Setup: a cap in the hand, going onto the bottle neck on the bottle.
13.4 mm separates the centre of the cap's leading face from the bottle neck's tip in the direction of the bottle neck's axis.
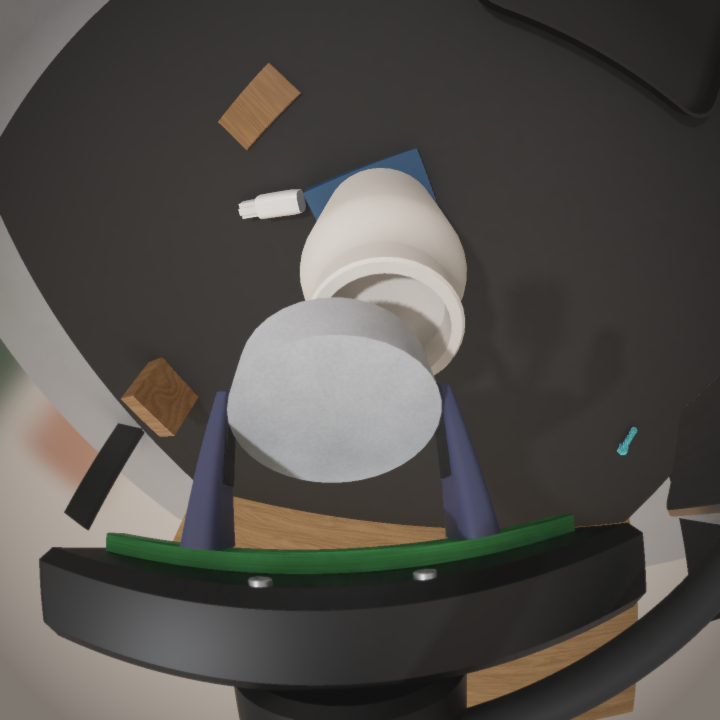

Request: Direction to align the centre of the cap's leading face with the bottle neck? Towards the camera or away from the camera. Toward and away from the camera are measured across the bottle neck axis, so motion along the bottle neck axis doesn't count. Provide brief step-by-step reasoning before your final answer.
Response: Leading end at [333, 381], bottle neck at [385, 334]
Gap along the axis ≈ 13.4 mm
Pushed straight on, it lands at [337, 354]
Its miss has a component of 23.9 px away from the camera
Scale that way ≈ 2.44 px/mm
Offset = 23.9 / 2.44 = 9.8 mm
Answer: towards

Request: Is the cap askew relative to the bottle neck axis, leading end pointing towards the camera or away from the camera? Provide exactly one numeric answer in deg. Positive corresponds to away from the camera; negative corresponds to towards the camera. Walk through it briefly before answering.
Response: If it were straight, the cap would be seen about 44° from end-on
It's seen about 41° from end-on
Its rear end leans 44 - 41 = 3° towards the camera, so its leading end points away from the camera
Answer: 3

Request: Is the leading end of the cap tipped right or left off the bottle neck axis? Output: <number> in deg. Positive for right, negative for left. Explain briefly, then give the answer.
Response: Leading end at [333, 381]
10 mm back along its center line: [334, 405]
If it were straight, that would be at [329, 405]
The difference has a component of 4.3 px right
At about 3.5 px/mm, that's 4.3 / 3.5 = 1.2 mm
Its rear end leans asin(1.2 / 10) = 7° that way, so its leading end points left
Answer: -7

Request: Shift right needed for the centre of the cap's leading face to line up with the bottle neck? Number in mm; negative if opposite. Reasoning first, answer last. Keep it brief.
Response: Leading end at [333, 381], bottle neck at [385, 334]
Gap along the axis ≈ 13.4 mm
Pushed straight on, it lands at [337, 354]
Its miss has a component of 46.3 px left
Scale that way ≈ 3.06 px/mm
Offset = 46.3 / 3.06 = 15.1 mm
Answer: 15.1

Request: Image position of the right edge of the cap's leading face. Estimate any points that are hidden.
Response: [425, 380]

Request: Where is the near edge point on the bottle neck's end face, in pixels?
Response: [393, 262]

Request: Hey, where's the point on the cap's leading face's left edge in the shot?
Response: [240, 382]

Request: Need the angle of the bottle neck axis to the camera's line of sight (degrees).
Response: 35°

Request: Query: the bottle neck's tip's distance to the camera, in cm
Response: 10.8 cm
